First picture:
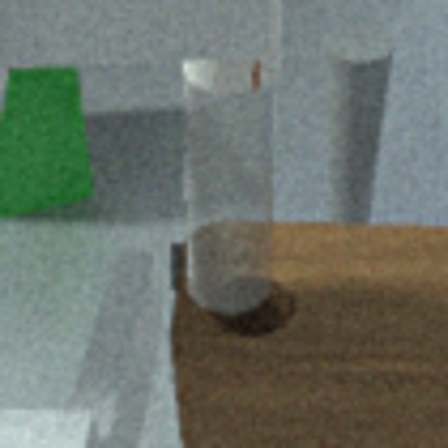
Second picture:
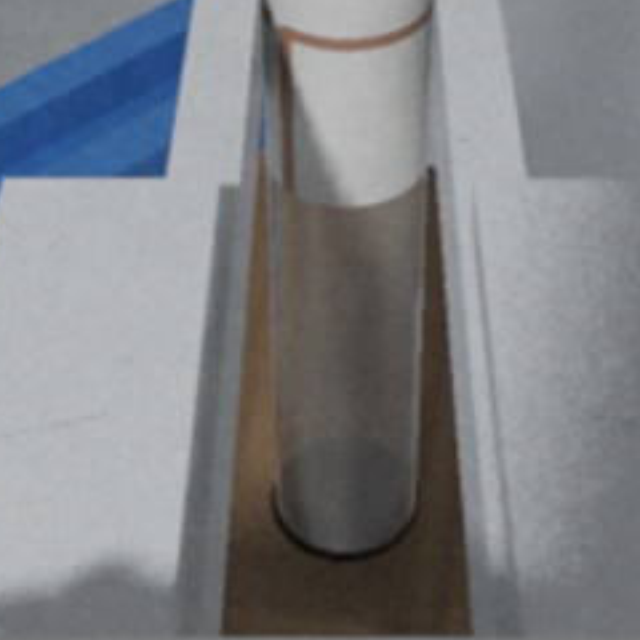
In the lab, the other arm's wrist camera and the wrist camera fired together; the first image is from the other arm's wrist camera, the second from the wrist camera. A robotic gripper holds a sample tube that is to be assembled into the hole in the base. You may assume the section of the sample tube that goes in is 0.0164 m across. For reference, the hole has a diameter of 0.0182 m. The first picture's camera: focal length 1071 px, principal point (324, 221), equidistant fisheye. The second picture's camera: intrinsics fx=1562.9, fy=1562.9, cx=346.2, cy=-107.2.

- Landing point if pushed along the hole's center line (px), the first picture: (230, 308)
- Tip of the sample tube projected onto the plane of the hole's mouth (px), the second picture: (346, 528)
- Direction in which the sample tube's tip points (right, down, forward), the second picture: [0.00, 0.88, 0.48]
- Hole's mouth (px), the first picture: (251, 305)
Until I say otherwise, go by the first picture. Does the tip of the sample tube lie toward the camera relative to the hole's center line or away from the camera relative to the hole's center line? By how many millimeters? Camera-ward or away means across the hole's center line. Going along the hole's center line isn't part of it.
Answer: 0 mm
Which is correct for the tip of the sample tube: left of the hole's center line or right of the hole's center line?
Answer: Left
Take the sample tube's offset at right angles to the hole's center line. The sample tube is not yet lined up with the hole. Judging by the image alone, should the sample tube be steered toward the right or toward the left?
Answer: Toward the right
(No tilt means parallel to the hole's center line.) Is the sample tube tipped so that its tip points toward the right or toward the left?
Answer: Its tip points toward the left.
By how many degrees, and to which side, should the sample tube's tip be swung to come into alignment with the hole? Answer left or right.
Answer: 2 degrees, right
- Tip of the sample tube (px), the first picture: (229, 288)
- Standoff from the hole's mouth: 5 mm
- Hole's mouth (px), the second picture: (344, 497)
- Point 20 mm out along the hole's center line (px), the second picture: (345, 383)
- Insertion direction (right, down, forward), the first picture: [-0.02, 0.78, 0.63]
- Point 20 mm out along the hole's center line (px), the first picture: (249, 231)
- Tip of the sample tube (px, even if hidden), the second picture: (346, 498)
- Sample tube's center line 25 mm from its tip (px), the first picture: (230, 189)
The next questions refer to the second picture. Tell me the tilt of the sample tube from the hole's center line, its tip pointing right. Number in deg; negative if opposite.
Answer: 0
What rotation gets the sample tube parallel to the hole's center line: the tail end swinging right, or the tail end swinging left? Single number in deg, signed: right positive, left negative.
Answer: 0
